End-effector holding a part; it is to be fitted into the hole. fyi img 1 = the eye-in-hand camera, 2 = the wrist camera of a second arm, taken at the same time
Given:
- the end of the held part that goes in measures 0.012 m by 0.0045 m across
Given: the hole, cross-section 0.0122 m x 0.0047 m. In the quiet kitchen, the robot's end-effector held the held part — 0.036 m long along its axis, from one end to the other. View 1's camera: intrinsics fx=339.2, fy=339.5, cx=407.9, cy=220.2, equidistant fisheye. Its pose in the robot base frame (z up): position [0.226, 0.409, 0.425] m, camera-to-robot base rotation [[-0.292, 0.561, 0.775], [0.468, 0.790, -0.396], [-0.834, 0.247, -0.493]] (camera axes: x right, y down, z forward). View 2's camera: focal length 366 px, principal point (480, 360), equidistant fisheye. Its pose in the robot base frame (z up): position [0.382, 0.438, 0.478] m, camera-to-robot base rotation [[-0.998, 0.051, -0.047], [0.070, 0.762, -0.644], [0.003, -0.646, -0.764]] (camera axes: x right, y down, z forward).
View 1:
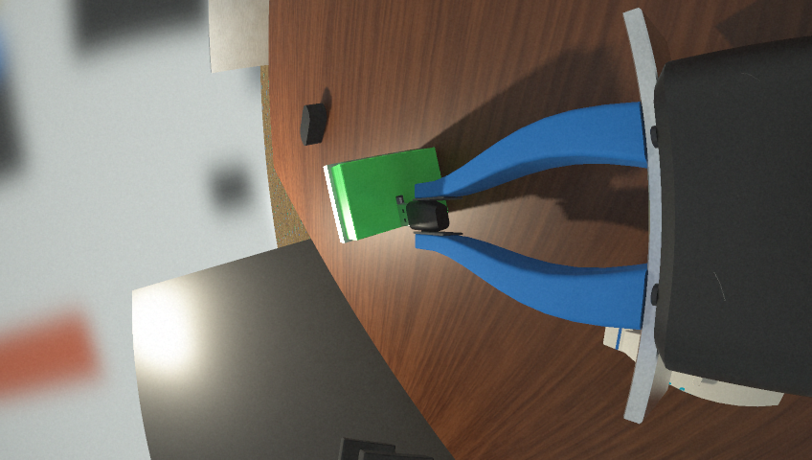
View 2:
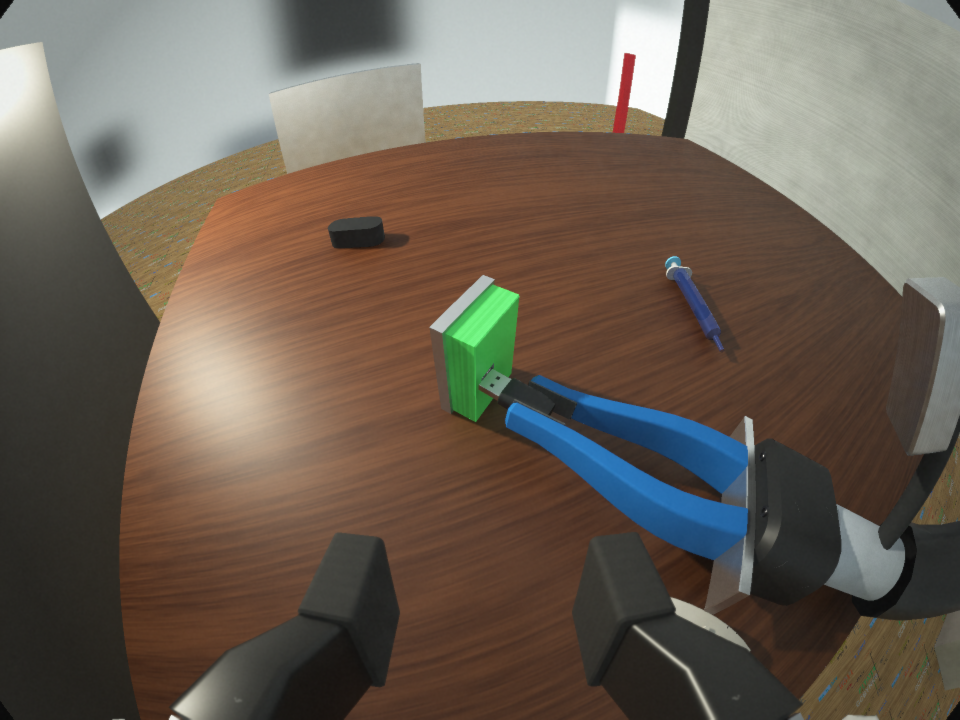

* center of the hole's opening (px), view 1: (401, 206)
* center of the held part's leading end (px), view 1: (402, 214)
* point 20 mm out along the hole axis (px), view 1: (420, 205)
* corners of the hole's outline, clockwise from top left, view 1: (395, 196), (402, 194), (407, 215), (400, 217)
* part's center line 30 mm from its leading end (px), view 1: (434, 216)
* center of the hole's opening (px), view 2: (487, 373)
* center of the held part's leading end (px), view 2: (485, 378)
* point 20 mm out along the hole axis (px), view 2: (522, 390)
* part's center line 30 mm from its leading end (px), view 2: (537, 408)
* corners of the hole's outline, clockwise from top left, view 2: (494, 362), (493, 368), (481, 384), (481, 379)
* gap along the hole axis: 0.0012 m
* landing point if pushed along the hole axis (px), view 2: (483, 377)
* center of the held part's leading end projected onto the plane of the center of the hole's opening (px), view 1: (401, 214)
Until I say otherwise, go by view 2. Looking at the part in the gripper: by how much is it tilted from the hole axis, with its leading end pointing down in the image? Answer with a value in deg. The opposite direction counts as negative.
-3
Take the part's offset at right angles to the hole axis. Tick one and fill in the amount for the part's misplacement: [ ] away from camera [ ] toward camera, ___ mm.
Toward camera, 3.4 mm
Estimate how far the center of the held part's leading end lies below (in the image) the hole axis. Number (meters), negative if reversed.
+0.0029
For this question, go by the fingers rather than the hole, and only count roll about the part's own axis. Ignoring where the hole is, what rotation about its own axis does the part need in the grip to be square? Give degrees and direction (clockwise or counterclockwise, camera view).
14° clockwise
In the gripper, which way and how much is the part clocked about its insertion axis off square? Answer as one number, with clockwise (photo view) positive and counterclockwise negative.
-14°
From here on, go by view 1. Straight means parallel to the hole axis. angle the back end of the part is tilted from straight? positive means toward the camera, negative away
-2°
